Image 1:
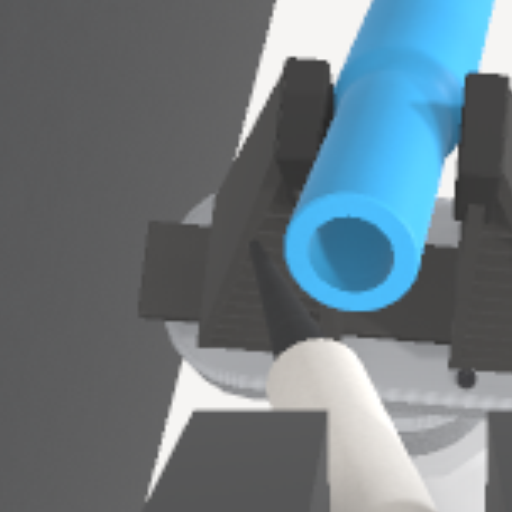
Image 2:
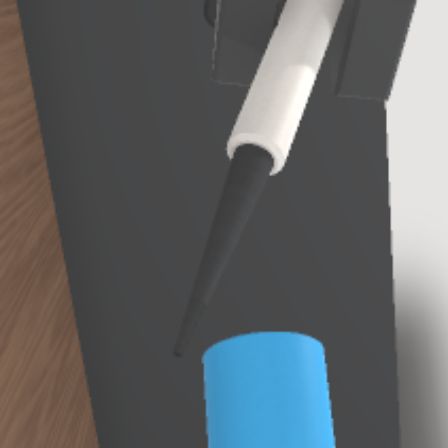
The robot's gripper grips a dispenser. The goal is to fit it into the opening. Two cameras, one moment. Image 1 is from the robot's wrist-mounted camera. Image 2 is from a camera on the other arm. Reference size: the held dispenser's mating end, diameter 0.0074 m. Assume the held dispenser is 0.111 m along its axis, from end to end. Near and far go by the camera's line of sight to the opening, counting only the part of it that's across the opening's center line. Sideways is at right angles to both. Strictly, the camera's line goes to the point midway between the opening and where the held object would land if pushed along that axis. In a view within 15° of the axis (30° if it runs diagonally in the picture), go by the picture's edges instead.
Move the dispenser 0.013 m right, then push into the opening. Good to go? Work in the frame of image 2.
Not yet. Tilt the dispenser's rear end 21 deg left and 11 deg to the near side, pivoting on its tip. Then make that move, and guide it straight in.

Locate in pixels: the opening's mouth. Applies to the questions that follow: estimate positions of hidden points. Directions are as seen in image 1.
(350, 255)

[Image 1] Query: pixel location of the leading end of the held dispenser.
(254, 244)

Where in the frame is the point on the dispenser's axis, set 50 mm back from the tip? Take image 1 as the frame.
(329, 416)

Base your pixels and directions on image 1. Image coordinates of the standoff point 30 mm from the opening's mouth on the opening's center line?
(308, 382)

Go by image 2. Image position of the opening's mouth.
(262, 352)

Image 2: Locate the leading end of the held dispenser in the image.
(177, 354)

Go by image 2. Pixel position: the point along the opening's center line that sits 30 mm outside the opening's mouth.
(247, 181)

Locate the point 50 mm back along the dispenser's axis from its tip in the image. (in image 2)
(267, 124)

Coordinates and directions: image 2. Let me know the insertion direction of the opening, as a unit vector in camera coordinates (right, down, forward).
[0.07, 0.92, -0.39]

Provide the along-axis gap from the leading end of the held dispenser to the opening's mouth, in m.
0.000 m

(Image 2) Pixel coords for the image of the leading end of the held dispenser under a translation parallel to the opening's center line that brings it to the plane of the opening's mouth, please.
(177, 357)

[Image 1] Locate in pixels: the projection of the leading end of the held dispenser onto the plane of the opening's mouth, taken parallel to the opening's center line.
(255, 243)
